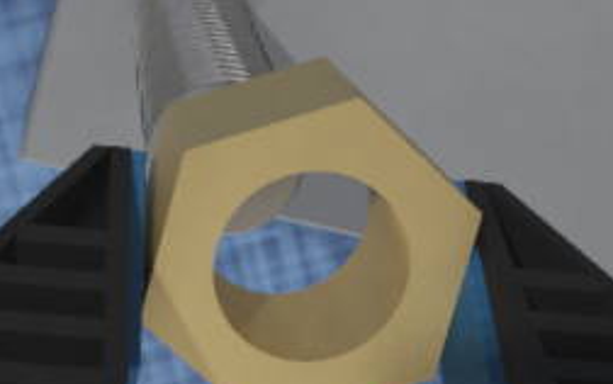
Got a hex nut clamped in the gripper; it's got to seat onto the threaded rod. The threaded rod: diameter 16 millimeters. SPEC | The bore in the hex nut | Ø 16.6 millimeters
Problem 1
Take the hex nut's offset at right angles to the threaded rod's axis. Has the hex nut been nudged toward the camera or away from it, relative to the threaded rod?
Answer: Away from it
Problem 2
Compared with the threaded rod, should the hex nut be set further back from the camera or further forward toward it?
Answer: Further forward
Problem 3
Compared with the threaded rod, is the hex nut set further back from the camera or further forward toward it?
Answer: Further back
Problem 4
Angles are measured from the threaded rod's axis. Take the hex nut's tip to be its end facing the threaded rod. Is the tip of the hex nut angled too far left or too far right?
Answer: Too far left
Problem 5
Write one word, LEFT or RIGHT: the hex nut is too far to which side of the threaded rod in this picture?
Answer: RIGHT
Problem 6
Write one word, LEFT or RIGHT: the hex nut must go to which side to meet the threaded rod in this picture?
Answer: LEFT
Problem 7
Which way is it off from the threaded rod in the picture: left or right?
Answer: Right
